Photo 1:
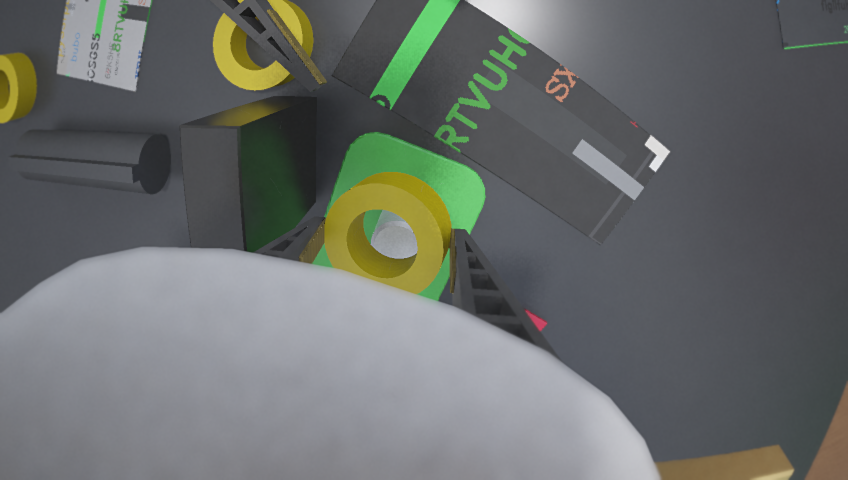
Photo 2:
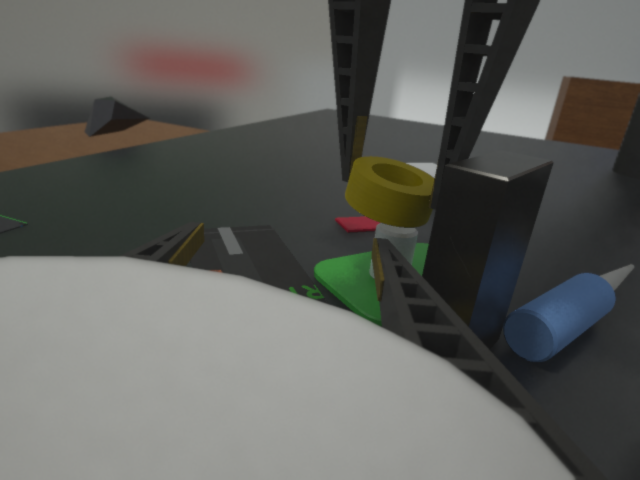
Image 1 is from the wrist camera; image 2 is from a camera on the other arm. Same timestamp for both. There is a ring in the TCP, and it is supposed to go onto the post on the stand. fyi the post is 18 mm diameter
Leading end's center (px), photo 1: (395, 227)
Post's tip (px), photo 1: (396, 247)
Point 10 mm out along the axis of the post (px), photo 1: (393, 260)
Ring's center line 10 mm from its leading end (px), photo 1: (385, 239)
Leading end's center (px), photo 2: (386, 205)
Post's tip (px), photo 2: (397, 226)
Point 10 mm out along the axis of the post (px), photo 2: (401, 204)
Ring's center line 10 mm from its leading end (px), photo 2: (394, 183)
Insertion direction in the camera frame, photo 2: [-0.09, 0.92, 0.39]
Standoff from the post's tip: 12 mm
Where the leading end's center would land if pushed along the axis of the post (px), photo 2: (382, 233)
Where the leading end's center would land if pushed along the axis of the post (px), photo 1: (398, 214)
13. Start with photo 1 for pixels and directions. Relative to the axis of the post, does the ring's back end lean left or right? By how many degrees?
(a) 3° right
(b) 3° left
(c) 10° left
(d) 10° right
c
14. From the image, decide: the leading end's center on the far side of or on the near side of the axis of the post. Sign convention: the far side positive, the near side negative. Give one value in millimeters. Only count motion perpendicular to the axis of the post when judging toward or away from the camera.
-12
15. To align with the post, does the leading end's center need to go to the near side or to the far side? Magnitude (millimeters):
Far side, 12 mm
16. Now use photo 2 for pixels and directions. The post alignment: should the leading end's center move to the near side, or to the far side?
Far side
